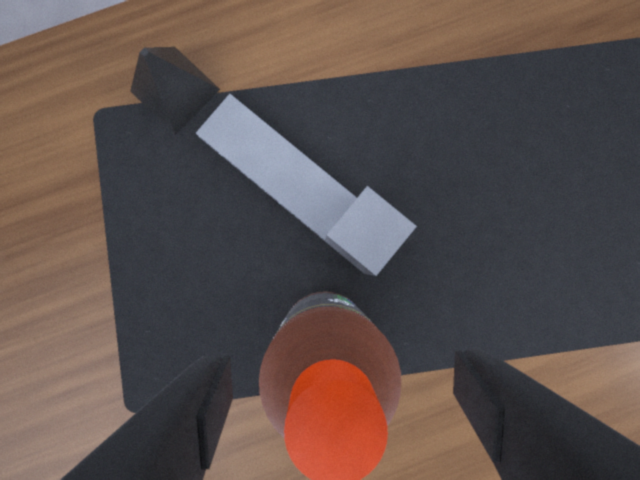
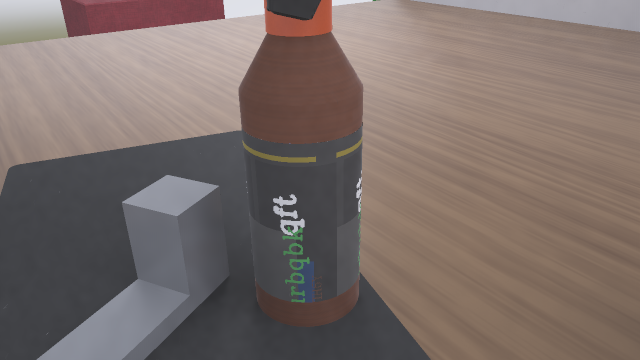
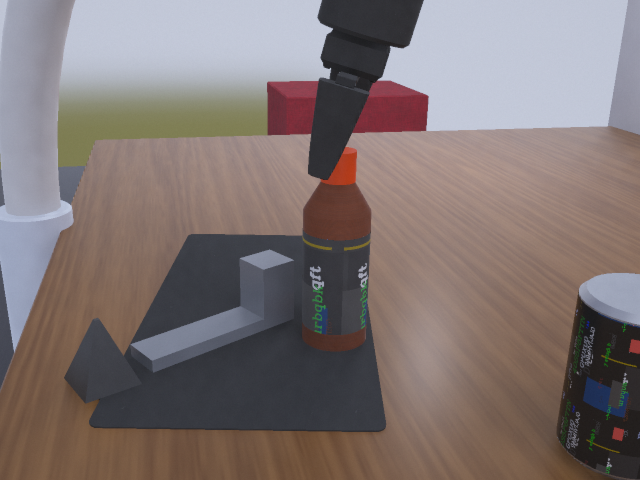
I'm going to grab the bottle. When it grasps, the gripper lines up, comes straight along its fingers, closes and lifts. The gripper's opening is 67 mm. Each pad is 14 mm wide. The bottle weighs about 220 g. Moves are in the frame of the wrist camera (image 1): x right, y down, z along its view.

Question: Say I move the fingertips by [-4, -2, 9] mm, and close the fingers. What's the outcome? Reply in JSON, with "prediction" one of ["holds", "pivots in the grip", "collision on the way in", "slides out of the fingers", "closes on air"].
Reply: {"prediction": "holds"}

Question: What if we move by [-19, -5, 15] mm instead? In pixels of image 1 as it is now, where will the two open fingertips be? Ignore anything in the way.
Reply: [184, 346] and [383, 342]

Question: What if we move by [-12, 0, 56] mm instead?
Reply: [230, 334] and [384, 331]

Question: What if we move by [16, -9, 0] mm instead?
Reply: [285, 346] and [506, 341]

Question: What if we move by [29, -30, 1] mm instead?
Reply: [328, 275] and [548, 271]
